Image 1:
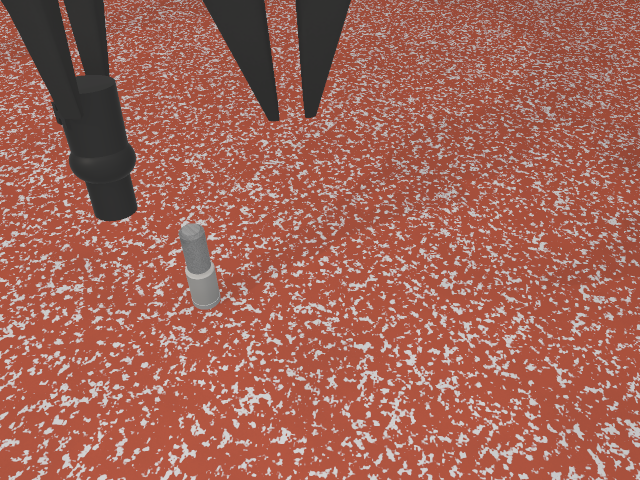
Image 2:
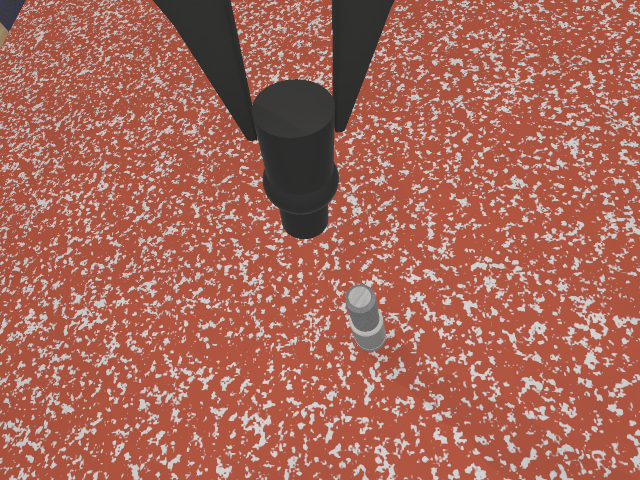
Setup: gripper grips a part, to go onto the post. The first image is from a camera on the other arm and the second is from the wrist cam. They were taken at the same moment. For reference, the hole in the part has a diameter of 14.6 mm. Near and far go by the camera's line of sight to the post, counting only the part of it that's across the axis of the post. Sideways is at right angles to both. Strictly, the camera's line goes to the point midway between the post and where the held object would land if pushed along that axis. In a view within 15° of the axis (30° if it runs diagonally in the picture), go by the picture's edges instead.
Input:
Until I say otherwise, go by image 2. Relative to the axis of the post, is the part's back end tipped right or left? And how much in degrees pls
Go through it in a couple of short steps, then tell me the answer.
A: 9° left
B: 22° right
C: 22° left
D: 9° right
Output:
Bottom at (305, 219)
50 mm back along its center line: (296, 138)
If it were straight, that would be at (274, 142)
The difference has a component of 22.2 px right
At about 2.93 px/mm, that's 22.2 / 2.93 = 7.6 mm
Its back end leans asin(7.6 / 50) = 9° that way, so its bottom points left
=> D
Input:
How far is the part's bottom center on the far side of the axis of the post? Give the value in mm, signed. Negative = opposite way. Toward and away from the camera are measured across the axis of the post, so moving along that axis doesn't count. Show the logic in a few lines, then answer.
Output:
Image 2: bottom at (305, 219), post at (359, 296)
Image 1: bottom at (116, 210), post at (190, 229)
Let g be the gap along the axis, d the offset away from image 2's camera, and s the offset to the right in image 2
s ≈ -11.8 mm
In image 2 it looks 38.6 mm out along the axis: 0.38 g + 0.92 d + 0.07 s = 38.6
In image 1 it looks 16.8 mm out along the axis: 0.76 g + 0.13 d + 0.64 s = 16.8
Solving: g = 26.6 mm, d = 31.9 mm
=> 31.9
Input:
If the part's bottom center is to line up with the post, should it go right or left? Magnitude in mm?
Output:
11.8 mm right
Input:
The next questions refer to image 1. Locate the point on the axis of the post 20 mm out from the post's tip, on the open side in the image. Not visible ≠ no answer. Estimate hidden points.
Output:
(184, 201)
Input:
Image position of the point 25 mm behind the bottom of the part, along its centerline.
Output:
(104, 165)
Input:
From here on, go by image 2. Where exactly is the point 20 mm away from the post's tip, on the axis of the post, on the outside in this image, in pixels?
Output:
(354, 279)
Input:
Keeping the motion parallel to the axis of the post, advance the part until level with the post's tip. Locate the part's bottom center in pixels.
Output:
(316, 247)
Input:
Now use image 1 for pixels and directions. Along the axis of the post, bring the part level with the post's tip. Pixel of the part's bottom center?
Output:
(129, 248)
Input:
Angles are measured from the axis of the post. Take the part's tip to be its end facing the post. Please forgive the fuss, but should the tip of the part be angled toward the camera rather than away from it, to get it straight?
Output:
No
